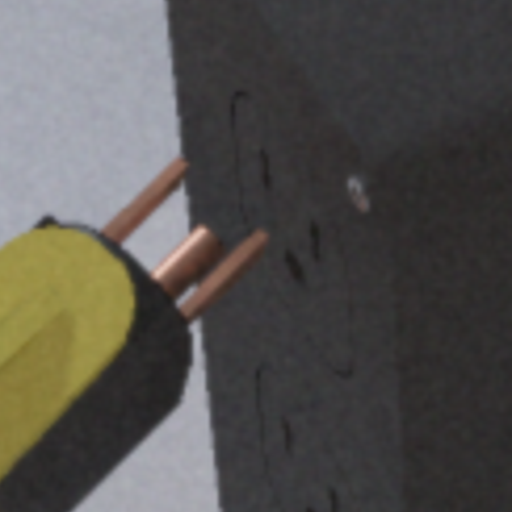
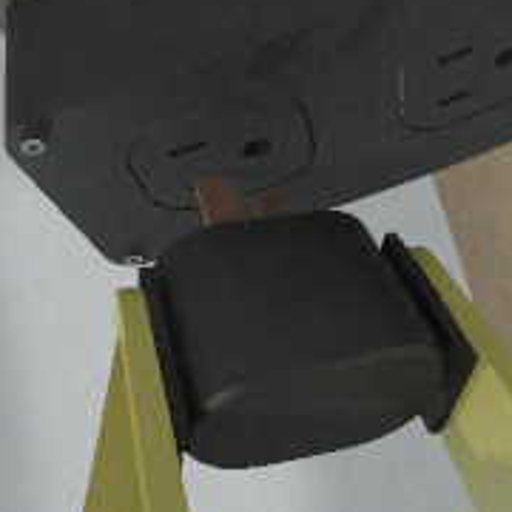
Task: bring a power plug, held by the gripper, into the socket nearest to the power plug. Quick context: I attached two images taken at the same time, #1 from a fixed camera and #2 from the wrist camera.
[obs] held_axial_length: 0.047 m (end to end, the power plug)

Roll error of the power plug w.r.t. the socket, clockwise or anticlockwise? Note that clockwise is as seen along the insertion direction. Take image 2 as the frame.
clockwise
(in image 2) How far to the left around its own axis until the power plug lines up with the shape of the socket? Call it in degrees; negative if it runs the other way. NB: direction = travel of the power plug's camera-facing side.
+22.6
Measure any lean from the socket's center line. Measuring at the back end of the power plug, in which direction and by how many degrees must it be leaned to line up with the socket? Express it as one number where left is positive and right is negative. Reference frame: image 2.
+6.5°
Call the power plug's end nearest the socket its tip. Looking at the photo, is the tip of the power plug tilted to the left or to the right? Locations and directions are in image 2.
To the left.
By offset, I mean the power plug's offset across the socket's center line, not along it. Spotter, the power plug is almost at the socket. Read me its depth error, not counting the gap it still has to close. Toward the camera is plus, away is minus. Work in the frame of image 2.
-5.9 mm
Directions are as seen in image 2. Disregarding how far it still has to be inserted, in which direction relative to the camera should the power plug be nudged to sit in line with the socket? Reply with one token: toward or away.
toward
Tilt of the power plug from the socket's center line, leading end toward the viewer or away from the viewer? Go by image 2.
away
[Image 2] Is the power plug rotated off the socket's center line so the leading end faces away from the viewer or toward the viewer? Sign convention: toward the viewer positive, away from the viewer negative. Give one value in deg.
-20.5
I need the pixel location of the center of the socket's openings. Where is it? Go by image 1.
(292, 235)
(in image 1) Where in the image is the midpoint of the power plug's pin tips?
(218, 221)
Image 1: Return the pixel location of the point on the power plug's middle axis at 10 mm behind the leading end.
(160, 276)
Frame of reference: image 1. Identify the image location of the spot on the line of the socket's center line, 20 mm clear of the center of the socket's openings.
(139, 297)
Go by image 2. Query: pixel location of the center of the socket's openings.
(225, 158)
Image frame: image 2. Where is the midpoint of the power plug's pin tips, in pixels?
(236, 206)
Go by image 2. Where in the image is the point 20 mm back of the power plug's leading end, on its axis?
(268, 281)
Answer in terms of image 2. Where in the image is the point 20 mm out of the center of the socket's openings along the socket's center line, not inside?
(247, 257)
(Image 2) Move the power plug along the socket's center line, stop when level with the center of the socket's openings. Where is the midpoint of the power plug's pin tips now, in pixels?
(229, 175)
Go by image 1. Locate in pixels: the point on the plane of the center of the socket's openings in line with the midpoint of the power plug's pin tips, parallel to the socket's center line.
(269, 200)
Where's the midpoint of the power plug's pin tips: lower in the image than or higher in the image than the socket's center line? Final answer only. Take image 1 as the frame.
higher
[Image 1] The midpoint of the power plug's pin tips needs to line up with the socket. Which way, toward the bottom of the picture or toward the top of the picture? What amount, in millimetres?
4.9 mm down
